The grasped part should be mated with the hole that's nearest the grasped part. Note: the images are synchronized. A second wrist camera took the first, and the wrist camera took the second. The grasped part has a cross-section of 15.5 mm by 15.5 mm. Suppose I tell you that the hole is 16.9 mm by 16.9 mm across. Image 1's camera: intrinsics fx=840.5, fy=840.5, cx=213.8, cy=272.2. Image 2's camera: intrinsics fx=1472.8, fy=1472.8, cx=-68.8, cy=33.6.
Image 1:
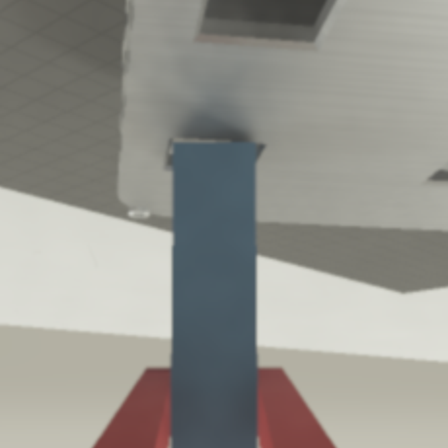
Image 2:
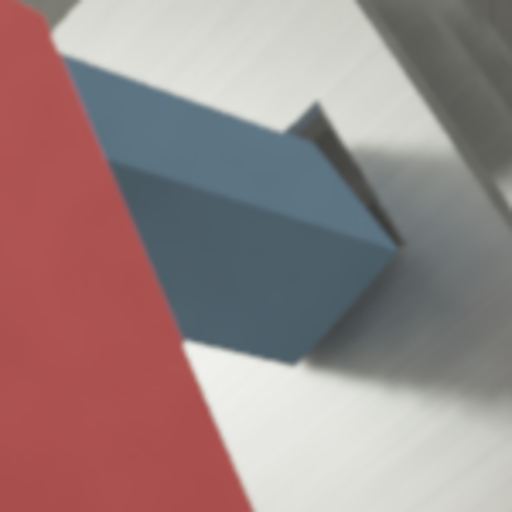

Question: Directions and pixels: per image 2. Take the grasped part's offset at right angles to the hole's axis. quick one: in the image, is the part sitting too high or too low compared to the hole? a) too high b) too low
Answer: b
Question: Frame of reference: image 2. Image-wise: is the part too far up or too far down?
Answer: Too far down
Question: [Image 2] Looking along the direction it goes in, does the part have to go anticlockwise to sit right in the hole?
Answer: No
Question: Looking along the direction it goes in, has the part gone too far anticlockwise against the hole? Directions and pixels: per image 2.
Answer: Yes
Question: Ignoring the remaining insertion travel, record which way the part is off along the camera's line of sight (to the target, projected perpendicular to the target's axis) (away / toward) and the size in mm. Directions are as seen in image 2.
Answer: Toward, 2.4 mm
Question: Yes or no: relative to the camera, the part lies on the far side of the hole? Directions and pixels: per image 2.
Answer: No
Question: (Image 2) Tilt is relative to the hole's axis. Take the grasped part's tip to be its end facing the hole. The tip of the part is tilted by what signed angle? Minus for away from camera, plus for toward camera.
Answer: +2.3°
